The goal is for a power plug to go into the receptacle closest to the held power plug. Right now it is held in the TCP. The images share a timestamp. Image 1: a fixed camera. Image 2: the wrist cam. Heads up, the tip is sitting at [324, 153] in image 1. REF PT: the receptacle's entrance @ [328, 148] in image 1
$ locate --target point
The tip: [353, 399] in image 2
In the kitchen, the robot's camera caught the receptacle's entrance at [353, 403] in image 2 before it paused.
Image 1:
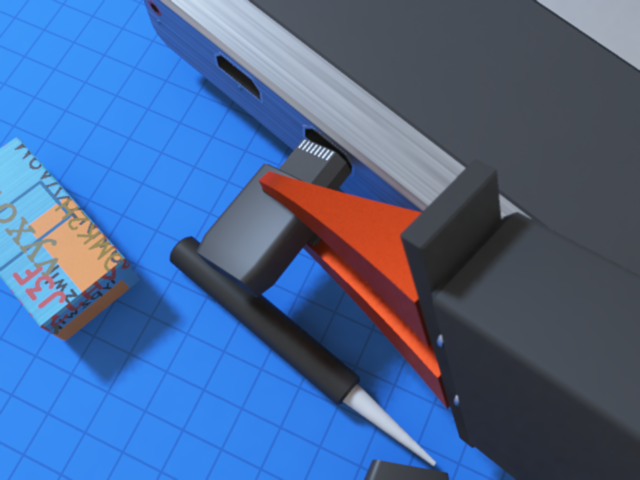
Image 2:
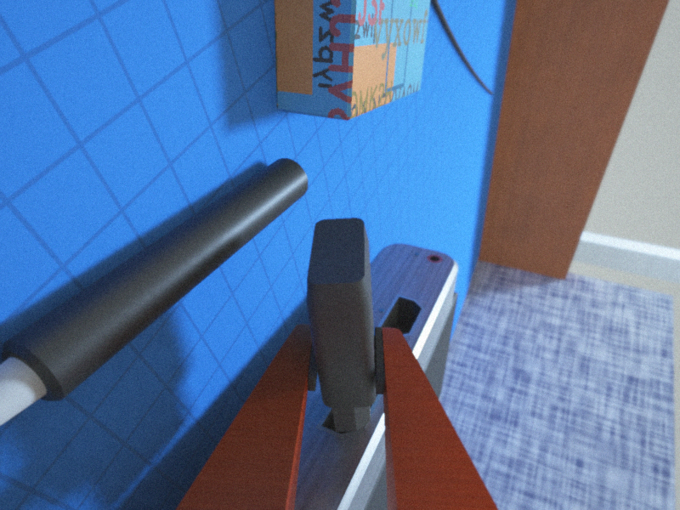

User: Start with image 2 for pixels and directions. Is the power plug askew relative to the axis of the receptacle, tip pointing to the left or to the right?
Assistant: right
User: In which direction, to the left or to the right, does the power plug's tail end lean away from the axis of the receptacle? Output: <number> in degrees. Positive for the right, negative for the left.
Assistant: -5
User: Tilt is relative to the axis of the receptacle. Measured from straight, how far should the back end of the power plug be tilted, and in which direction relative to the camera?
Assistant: 4°, away from the camera
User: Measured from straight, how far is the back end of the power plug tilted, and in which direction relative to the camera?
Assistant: 4°, toward the camera
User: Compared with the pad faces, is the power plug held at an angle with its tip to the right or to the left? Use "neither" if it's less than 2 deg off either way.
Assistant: right
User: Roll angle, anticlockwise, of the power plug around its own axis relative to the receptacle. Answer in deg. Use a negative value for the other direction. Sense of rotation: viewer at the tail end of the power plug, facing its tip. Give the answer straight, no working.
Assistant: 23
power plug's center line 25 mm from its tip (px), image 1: [278, 210]
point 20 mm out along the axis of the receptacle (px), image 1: [286, 189]
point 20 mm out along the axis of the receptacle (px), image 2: [355, 351]
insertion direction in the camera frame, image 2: [0.00, 0.85, 0.53]
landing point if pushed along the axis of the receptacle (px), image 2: [353, 404]
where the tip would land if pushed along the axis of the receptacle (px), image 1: [328, 149]
